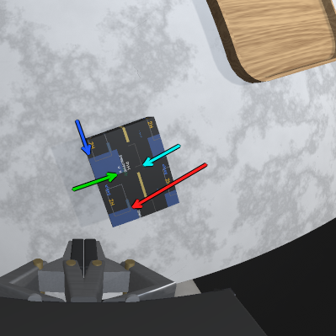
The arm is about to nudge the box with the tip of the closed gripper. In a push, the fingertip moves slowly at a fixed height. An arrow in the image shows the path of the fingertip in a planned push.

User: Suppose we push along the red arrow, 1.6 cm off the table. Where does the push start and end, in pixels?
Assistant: From [205, 164] to [133, 206]

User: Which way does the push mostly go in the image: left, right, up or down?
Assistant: left

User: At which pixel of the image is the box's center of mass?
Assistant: [131, 171]

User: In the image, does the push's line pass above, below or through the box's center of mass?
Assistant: Below it

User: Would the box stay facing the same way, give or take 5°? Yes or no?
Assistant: No
